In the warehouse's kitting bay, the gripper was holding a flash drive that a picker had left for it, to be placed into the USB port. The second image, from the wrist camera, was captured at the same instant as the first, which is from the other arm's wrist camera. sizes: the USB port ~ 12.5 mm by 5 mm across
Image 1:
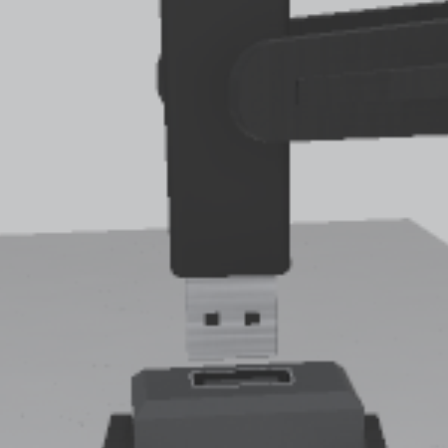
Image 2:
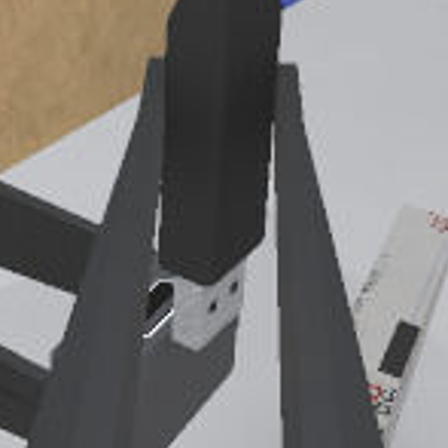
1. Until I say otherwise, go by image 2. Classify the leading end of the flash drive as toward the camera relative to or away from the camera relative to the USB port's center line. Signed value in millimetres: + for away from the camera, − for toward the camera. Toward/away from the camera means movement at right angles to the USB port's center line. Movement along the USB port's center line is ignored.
-3.8

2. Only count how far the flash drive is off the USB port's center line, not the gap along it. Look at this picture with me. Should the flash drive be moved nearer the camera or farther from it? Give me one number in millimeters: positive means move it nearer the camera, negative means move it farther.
-3.8 mm

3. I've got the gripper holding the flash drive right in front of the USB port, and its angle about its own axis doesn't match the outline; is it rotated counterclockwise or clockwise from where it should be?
It's rotated 3° clockwise from where it should be.

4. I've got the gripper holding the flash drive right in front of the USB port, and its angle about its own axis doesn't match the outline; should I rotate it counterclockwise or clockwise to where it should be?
Rotate it 3° counterclockwise.

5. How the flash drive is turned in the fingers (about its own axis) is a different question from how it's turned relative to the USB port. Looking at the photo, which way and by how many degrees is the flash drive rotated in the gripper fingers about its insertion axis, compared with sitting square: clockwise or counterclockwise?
clockwise, 31°

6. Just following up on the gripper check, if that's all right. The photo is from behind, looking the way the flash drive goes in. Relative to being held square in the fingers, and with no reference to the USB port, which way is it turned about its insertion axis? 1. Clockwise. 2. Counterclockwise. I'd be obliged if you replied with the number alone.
1

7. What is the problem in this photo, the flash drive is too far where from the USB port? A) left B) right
B

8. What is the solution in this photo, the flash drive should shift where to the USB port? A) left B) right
A

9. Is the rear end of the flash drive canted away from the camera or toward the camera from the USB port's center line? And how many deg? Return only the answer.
Away, 1 degree

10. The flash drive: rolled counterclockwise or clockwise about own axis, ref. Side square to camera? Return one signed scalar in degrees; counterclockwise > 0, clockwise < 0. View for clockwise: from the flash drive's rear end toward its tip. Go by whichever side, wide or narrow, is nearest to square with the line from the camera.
-31
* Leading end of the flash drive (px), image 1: (232, 353)
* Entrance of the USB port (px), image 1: (241, 377)
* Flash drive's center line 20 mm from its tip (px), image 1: (228, 207)
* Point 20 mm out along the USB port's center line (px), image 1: (240, 225)
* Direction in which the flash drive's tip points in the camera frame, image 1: [0.02, 0.92, 0.38]
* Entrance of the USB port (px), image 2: (154, 307)
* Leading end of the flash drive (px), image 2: (207, 324)
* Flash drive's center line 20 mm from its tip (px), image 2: (214, 203)
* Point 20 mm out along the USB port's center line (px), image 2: (158, 188)
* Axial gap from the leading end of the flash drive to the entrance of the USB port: 0.2 mm
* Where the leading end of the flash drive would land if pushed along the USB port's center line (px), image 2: (207, 325)
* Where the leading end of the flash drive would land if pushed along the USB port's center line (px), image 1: (232, 355)

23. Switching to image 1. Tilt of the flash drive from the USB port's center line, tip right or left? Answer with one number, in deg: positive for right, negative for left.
+1

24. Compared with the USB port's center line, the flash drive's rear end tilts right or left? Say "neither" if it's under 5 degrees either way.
neither

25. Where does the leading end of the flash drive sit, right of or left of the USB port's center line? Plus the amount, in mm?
Left, 1.3 mm

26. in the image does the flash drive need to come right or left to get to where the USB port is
right
